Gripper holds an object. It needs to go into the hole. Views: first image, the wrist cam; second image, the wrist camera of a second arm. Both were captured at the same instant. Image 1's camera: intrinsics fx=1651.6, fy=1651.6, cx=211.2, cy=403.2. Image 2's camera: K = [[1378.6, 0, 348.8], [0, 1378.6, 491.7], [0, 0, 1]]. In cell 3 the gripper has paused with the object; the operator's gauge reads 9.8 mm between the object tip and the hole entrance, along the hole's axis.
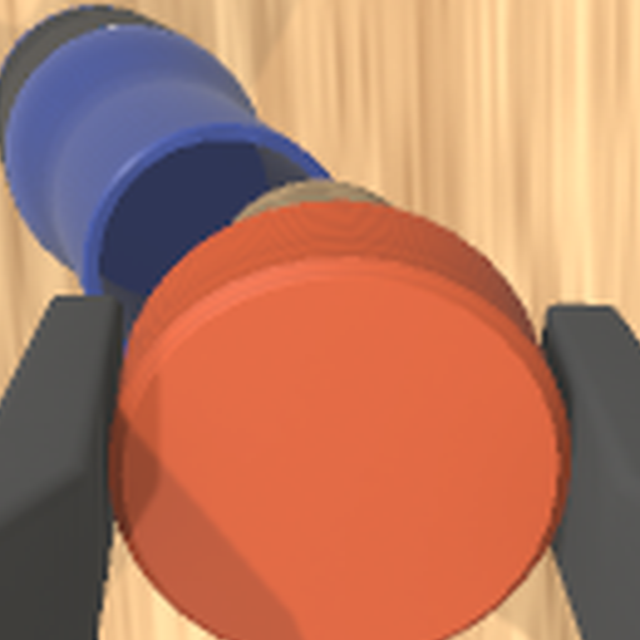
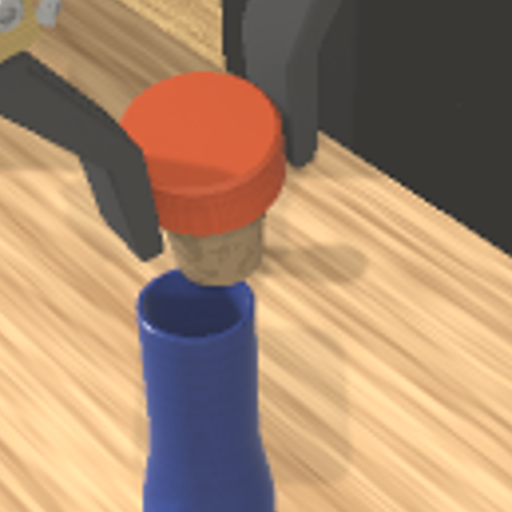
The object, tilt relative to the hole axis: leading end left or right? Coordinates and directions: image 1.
right
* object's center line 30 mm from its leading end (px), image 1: (336, 451)
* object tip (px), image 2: (219, 251)
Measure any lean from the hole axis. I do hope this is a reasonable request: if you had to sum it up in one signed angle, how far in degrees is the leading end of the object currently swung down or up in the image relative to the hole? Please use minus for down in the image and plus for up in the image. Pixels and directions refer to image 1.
+9°
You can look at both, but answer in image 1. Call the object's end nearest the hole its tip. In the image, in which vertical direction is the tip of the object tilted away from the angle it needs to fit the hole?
Up
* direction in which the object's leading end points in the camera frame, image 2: [0.03, 0.49, 0.87]
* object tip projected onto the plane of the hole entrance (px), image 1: (293, 259)
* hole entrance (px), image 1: (222, 263)
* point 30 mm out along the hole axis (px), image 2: (187, 177)
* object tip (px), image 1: (319, 283)
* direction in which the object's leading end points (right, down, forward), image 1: [0.02, -0.43, 0.90]
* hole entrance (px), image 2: (196, 302)
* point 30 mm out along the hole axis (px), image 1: (296, 353)
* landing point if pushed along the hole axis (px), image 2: (221, 289)
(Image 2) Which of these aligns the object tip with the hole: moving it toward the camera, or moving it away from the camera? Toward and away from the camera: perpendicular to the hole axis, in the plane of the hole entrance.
toward
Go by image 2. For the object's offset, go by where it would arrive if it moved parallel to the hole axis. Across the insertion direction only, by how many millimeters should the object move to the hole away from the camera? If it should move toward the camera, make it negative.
-3.5 mm
